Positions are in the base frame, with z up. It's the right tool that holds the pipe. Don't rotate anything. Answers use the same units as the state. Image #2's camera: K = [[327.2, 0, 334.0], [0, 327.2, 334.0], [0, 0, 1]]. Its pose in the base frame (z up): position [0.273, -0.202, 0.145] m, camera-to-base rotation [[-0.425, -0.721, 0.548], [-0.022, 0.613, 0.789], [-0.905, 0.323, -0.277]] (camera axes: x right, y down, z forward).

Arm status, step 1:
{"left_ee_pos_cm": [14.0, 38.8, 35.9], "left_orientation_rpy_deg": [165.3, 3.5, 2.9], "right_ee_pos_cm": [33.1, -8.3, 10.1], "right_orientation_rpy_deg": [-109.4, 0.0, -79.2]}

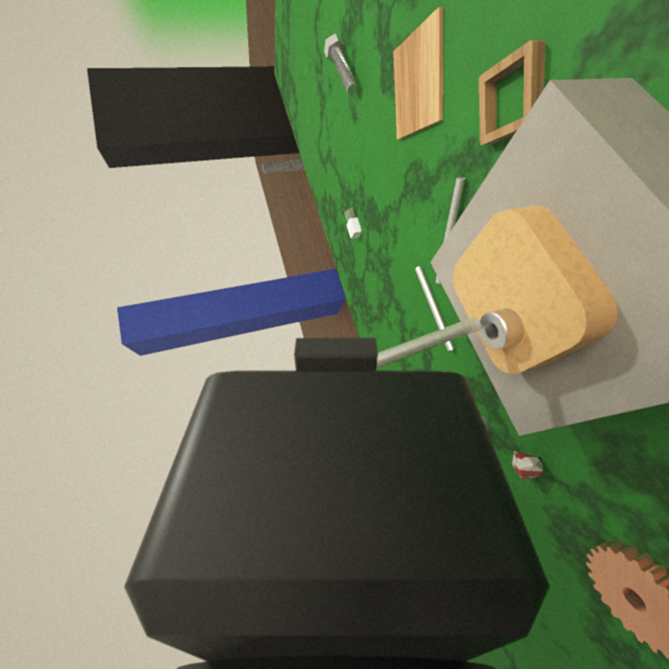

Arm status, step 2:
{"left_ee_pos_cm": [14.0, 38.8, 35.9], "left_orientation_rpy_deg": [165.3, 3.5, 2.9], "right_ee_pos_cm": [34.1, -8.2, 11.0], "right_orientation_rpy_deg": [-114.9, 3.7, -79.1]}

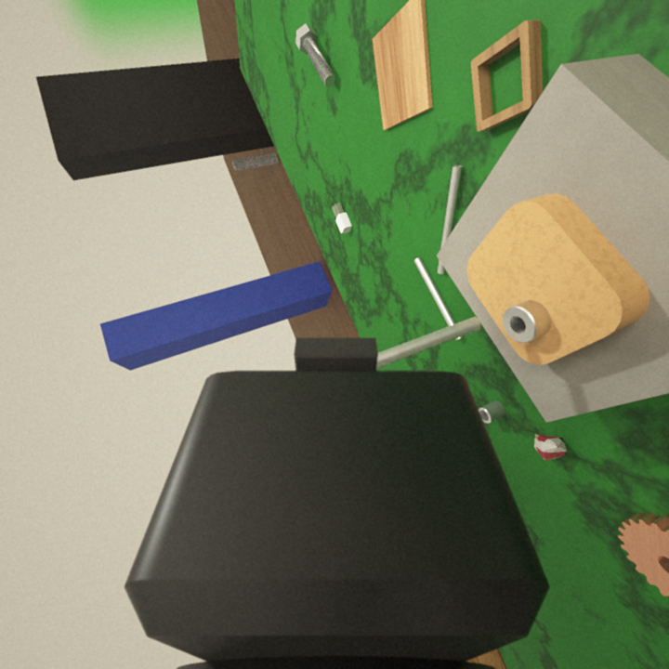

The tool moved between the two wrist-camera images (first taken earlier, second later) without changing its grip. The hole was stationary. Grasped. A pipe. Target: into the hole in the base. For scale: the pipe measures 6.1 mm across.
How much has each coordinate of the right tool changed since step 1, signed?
[1.0, 0.1, 0.9]
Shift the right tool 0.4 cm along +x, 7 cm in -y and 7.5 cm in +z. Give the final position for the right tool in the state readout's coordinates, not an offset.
[34.5, -15.2, 18.5]
